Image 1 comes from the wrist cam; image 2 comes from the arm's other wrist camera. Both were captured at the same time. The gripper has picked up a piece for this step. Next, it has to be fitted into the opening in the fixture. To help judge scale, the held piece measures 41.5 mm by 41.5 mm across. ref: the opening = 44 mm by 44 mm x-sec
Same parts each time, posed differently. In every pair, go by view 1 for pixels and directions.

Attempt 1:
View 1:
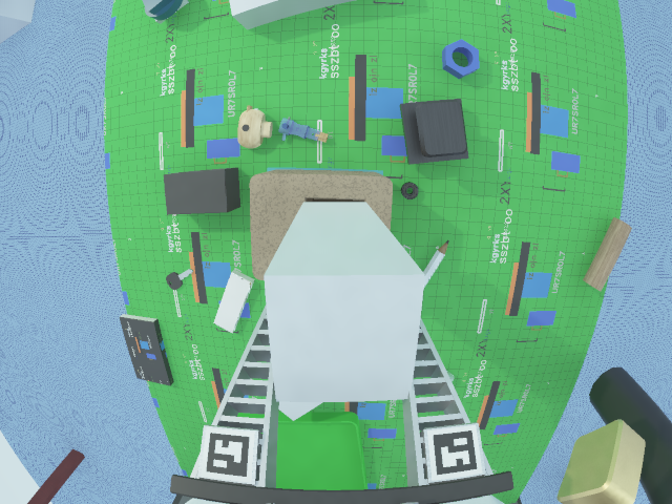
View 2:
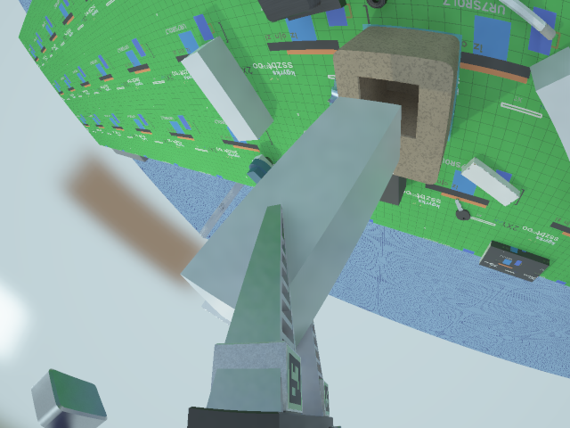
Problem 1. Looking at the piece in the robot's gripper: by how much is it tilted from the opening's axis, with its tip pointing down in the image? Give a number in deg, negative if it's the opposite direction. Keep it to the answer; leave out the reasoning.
0
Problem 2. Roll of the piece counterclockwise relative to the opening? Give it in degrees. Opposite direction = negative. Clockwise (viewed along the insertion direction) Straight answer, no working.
1
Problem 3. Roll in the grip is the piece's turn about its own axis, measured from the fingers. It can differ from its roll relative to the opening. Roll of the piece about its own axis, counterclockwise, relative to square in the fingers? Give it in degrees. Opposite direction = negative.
-1
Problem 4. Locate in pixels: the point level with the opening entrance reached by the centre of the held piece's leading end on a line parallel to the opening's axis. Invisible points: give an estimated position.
(335, 223)

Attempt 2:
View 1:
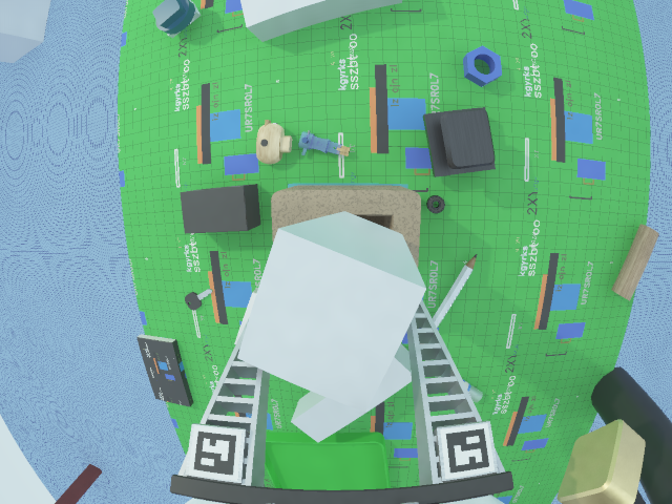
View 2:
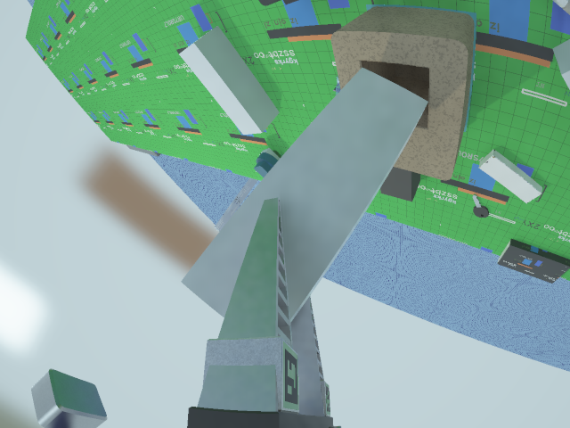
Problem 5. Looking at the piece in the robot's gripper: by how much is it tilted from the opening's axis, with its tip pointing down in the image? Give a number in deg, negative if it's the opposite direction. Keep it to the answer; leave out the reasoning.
5
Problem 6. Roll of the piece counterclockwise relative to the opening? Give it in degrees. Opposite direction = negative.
-21
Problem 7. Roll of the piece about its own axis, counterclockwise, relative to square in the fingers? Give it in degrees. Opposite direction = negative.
-21
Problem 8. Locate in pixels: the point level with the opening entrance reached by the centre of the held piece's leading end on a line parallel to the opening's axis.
(361, 245)

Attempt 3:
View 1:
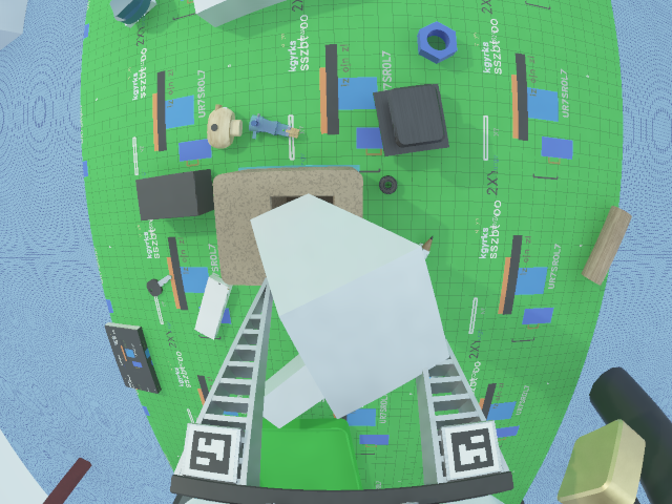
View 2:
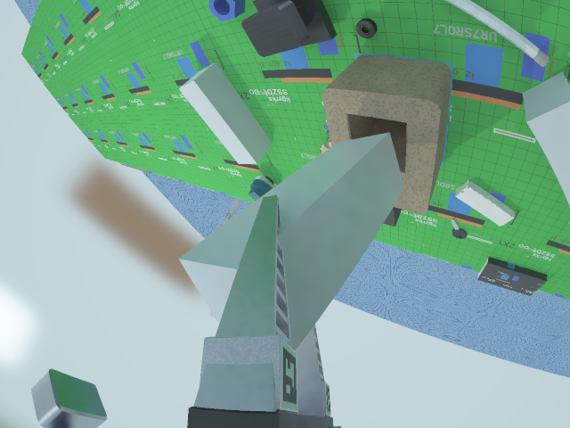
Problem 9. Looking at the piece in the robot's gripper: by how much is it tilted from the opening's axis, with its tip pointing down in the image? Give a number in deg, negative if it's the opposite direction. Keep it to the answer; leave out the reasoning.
1
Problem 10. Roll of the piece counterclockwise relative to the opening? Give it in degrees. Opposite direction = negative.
21
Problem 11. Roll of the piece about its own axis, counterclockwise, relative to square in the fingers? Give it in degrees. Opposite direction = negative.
21
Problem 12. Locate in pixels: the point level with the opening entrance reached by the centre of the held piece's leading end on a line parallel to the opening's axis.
(295, 228)
